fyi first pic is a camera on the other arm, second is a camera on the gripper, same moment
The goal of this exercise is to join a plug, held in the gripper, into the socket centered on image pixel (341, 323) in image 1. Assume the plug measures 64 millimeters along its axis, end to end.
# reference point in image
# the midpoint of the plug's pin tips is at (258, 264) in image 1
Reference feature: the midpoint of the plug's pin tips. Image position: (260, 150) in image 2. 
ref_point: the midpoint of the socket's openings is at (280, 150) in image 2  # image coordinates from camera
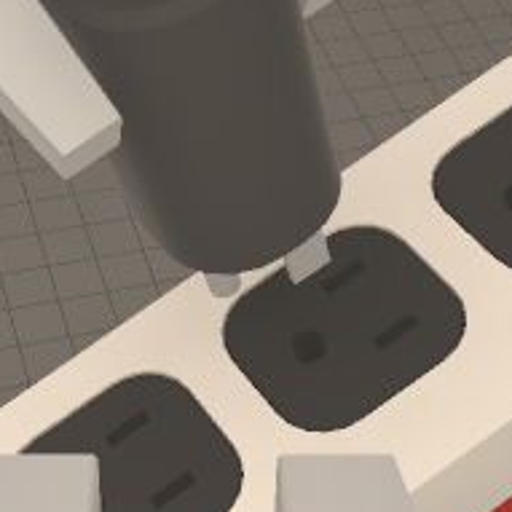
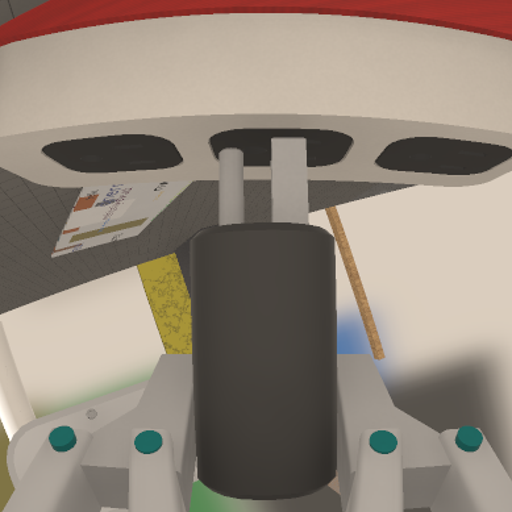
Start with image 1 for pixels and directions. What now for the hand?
Swing the plug's rear end 3° to the near side, pivoting on its leading end. Shift the plug 9 mm right and 11 mm to the near side. Then slide it straight in.
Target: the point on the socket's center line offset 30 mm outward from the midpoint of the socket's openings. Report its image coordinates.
(306, 199)
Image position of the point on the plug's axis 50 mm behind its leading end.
(171, 11)
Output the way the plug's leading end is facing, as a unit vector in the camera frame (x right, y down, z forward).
[0.25, 0.53, 0.81]
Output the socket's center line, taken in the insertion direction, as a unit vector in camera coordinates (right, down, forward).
[0.24, 0.49, 0.83]
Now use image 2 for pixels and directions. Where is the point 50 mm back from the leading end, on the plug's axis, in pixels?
(265, 405)
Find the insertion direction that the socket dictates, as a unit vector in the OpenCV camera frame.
[0.00, -1.00, -0.07]
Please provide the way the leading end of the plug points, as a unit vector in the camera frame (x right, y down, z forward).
[-0.02, -1.00, -0.03]
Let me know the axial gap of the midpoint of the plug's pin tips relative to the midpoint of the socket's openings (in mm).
4 mm
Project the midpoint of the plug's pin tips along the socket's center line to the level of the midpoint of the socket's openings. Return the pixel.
(260, 129)
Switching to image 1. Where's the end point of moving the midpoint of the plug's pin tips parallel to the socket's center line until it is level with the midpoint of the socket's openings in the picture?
(264, 281)
